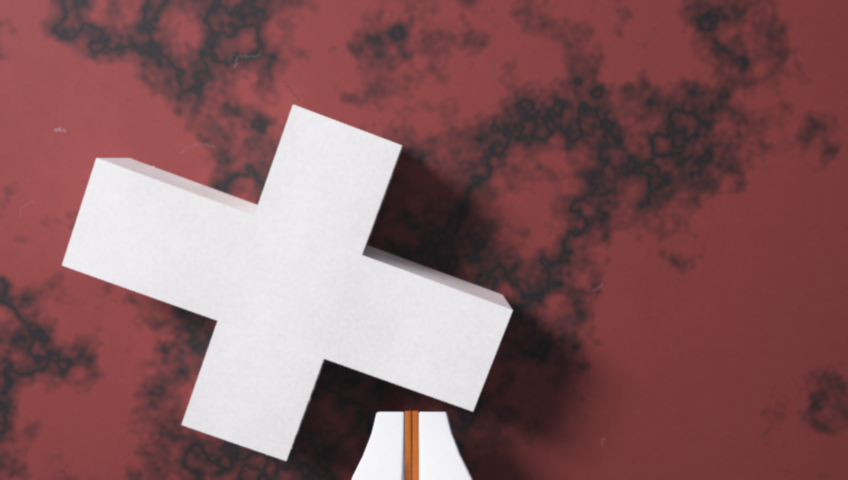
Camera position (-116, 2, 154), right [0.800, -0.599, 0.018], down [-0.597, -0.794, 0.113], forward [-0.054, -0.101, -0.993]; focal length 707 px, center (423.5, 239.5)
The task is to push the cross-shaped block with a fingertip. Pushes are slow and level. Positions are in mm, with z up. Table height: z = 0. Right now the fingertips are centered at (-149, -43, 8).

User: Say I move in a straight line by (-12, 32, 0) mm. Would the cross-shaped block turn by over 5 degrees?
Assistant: Yes.

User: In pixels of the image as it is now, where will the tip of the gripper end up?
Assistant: (273, 340)

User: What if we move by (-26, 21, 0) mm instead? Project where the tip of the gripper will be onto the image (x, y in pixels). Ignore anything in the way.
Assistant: (255, 419)

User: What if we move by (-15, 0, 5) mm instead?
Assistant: (352, 475)
